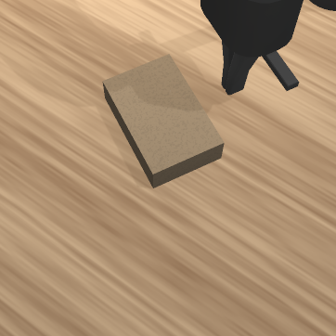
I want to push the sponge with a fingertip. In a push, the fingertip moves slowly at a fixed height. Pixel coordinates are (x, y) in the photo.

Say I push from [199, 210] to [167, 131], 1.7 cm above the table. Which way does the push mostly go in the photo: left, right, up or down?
up

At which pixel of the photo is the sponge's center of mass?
[161, 119]

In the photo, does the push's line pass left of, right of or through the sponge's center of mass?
Through it

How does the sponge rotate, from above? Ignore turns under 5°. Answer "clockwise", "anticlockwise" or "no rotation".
no rotation
